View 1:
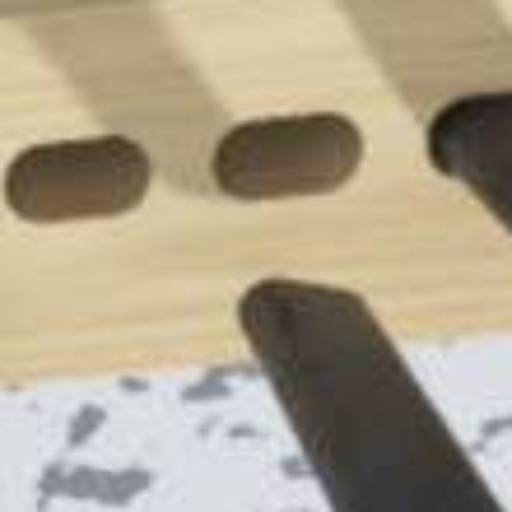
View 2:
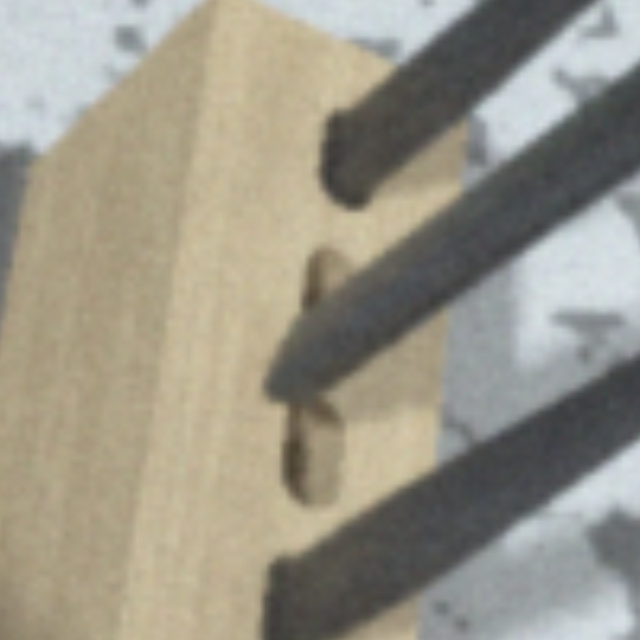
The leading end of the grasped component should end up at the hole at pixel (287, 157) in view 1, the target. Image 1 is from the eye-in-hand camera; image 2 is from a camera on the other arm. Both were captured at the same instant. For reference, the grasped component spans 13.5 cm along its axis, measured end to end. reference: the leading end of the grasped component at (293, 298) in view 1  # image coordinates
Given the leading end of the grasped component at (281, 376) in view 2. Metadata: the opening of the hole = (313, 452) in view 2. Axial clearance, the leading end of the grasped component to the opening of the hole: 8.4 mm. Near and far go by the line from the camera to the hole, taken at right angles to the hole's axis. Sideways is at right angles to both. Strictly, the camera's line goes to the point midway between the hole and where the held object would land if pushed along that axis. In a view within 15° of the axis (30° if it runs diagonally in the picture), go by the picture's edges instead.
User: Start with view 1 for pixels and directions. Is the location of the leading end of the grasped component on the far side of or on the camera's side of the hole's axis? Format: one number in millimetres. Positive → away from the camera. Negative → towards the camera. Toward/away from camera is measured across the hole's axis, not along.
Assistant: 7.4

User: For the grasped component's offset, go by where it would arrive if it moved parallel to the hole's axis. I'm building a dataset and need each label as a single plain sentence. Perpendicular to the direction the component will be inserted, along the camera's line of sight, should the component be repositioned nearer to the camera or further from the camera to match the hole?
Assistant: It should be repositioned nearer to the camera.

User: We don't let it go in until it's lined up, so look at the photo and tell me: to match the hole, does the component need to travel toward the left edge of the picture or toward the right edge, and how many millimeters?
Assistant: Toward the right edge, 5.3 mm

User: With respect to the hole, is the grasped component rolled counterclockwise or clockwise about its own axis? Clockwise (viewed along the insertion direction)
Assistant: clockwise

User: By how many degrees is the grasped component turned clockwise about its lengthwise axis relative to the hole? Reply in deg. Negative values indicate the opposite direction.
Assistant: 15

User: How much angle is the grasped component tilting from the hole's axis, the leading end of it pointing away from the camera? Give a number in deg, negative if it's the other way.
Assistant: 0
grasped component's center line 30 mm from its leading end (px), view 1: (377, 443)
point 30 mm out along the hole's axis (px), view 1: (367, 276)
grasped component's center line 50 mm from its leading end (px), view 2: (610, 138)
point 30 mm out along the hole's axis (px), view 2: (493, 326)
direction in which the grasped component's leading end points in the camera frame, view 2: [-0.49, 0.40, 0.78]
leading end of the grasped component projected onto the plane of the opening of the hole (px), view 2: (235, 410)
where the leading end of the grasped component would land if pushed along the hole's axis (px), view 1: (274, 264)

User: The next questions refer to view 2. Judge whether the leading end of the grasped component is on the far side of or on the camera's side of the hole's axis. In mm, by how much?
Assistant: camera's side, 4.9 mm
